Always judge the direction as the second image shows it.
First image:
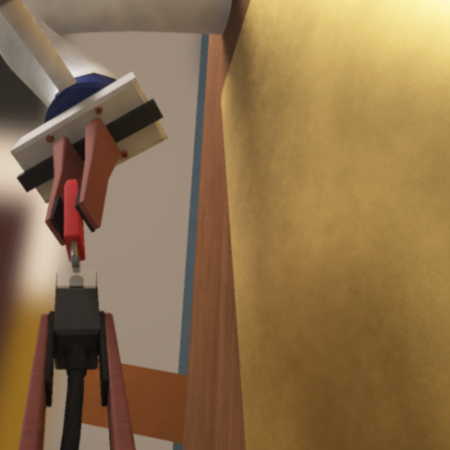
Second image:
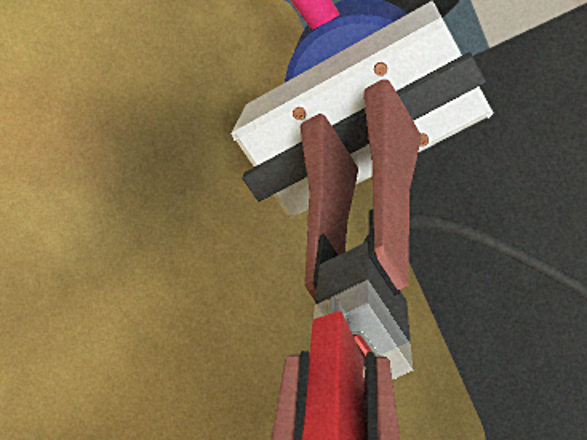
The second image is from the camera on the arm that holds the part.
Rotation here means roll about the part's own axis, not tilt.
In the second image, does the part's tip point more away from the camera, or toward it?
Away
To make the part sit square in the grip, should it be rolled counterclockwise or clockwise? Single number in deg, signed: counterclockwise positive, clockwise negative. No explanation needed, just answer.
-23
